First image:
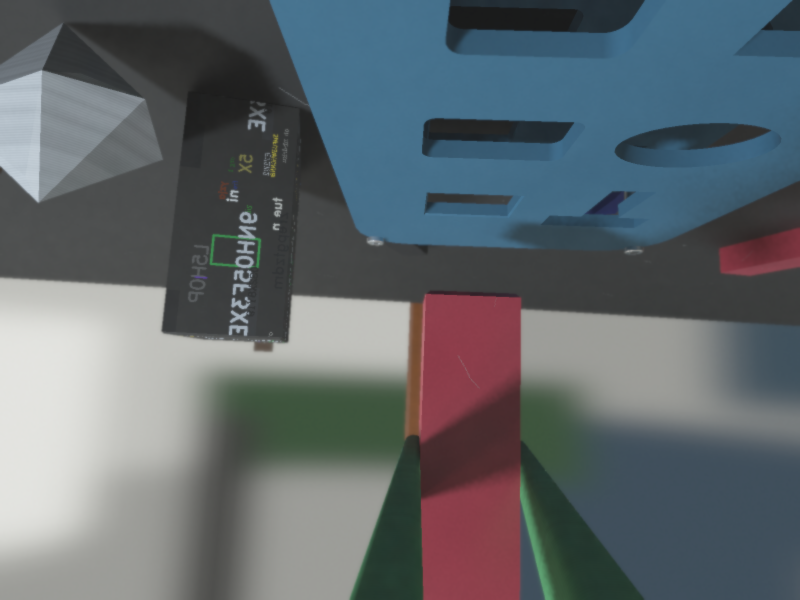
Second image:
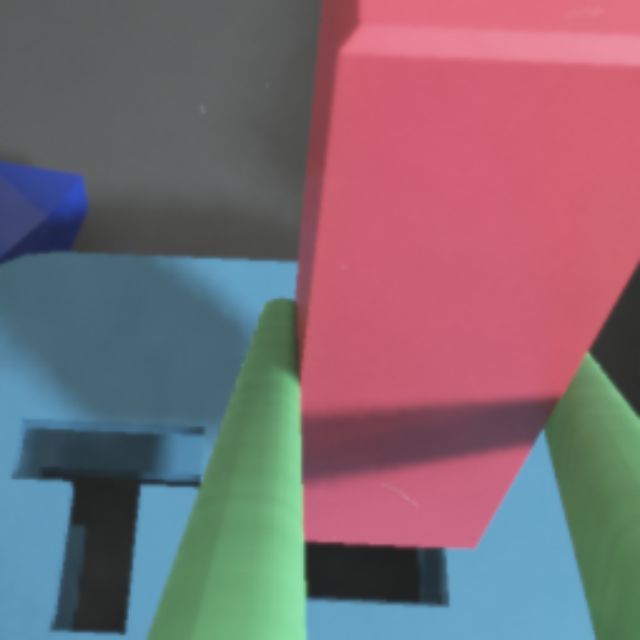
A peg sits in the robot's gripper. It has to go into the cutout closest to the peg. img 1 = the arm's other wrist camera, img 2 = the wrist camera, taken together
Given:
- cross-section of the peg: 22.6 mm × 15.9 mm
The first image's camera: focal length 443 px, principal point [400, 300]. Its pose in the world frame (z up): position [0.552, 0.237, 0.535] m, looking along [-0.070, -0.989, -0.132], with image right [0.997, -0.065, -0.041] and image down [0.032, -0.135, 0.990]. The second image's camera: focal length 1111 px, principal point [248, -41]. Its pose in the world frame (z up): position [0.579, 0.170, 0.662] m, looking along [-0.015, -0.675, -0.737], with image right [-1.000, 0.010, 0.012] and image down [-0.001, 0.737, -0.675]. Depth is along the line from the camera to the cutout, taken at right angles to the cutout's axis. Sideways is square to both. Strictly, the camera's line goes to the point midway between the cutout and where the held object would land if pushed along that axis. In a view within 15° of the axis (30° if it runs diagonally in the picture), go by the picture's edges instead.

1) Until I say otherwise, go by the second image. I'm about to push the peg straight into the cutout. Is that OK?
Yes. It's lined up and straight, so guide it straight in.
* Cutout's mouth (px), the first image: [470, 206]
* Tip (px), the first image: [468, 295]
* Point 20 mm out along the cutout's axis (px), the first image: [468, 281]
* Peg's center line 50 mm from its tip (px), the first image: [464, 501]
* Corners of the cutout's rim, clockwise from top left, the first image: [428, 193], [522, 196], [507, 217], [425, 214]
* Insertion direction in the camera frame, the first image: [0.04, -0.99, 0.13]
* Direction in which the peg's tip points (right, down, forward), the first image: [0.04, -0.99, 0.13]
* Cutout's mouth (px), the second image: [358, 534]
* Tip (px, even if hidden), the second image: [374, 476]
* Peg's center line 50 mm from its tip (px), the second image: [428, 291]
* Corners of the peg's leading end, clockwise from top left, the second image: [293, 416], [453, 424], [462, 540], [291, 532]
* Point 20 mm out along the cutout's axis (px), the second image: [372, 487]
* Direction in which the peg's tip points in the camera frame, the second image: [-0.01, 0.68, 0.74]
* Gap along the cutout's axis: 24 mm
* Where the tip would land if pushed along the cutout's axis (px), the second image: [358, 533]
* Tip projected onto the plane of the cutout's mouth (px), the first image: [470, 206]
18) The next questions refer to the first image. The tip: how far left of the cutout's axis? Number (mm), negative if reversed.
0
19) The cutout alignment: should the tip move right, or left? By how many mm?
0 mm
